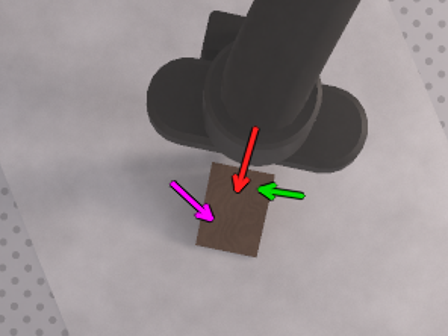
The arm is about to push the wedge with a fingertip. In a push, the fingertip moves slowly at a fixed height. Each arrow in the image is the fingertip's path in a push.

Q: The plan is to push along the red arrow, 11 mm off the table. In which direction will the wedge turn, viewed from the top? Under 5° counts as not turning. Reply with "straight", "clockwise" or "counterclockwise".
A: straight
